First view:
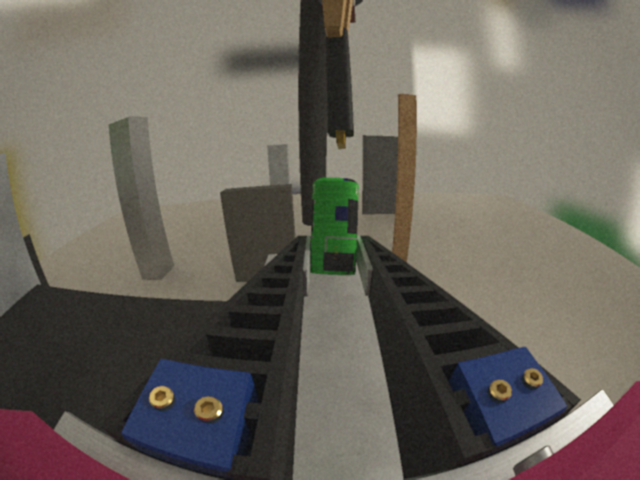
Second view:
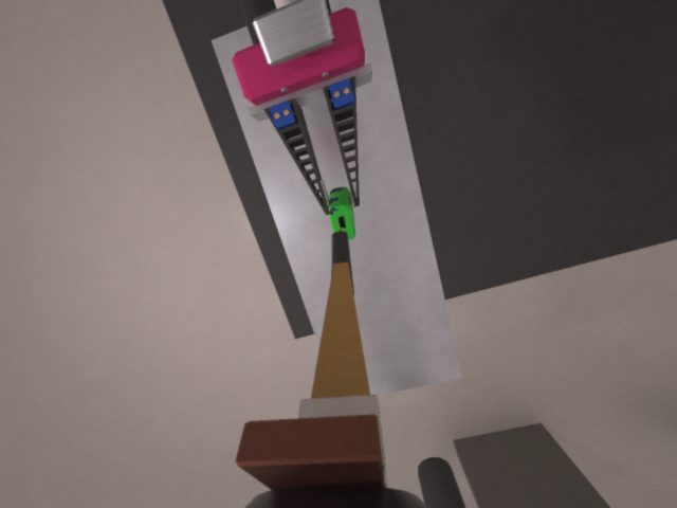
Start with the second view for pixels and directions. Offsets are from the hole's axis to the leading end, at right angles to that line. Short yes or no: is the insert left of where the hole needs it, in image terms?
Yes
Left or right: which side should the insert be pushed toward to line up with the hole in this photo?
right
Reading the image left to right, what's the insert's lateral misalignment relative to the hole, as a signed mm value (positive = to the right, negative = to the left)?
-1.6 mm
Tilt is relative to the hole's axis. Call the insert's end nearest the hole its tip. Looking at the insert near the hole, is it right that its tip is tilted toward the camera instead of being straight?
No
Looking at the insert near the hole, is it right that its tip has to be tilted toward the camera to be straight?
Yes
